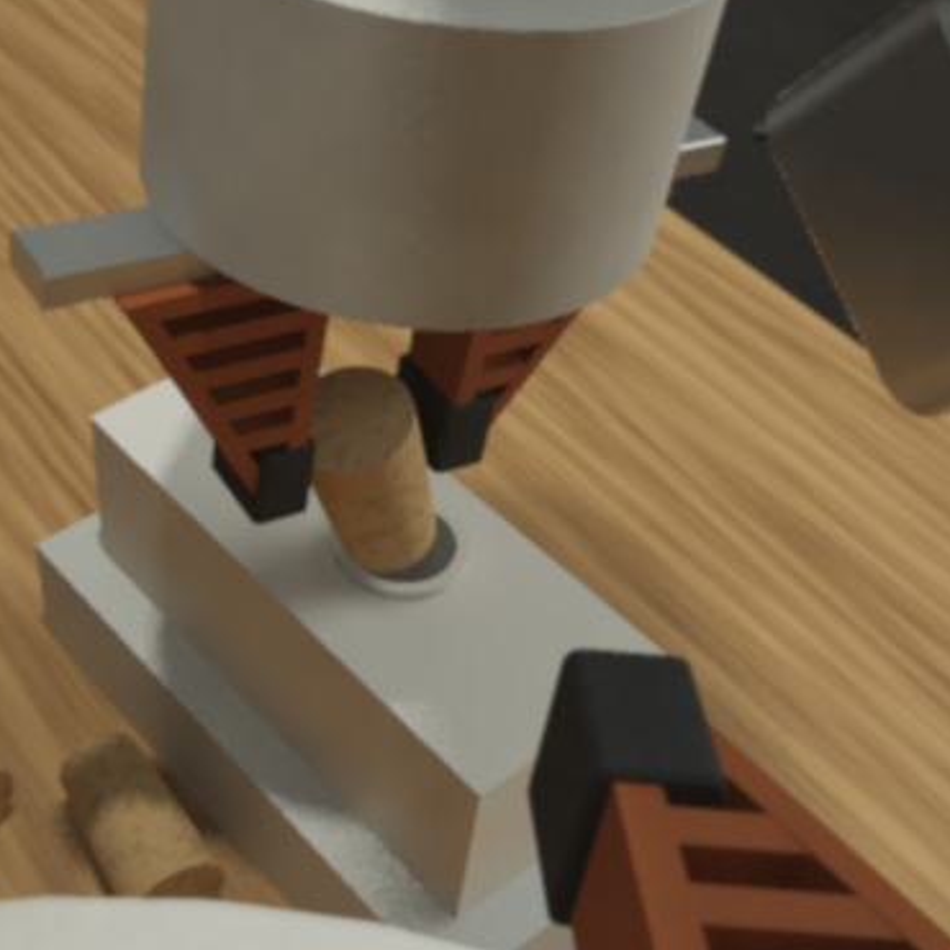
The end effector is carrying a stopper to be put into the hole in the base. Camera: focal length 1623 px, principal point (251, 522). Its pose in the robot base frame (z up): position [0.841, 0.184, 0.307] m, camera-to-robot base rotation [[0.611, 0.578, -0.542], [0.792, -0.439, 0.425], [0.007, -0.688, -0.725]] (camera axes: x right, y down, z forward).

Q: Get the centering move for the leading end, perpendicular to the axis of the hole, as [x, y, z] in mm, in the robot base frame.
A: [1.0, 2.9, 0.0]
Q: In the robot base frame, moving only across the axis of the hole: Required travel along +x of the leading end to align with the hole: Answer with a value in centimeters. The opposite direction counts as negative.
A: +0.1
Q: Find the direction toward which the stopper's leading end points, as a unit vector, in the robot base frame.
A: [-0.03, 0.33, -0.94]
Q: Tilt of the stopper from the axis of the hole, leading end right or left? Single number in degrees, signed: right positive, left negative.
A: +12
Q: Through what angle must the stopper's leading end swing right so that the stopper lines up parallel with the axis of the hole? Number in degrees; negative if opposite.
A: -12
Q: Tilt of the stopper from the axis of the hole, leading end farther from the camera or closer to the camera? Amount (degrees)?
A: Farther, 15°
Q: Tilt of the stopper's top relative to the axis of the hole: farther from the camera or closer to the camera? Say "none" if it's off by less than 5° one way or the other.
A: Closer
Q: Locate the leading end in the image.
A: (387, 530)
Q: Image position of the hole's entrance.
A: (402, 542)
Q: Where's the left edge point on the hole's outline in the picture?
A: (347, 536)
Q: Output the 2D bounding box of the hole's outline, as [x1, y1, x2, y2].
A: [347, 503, 456, 583]
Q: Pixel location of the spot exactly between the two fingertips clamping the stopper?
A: (348, 463)
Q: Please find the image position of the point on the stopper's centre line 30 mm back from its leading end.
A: (358, 441)
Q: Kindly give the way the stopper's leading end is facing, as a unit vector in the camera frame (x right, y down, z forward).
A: [0.23, 0.49, 0.84]
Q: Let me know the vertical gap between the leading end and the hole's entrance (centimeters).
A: 0.4 cm
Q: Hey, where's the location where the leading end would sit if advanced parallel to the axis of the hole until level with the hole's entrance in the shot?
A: (386, 545)
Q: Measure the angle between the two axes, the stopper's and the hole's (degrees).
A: 19°
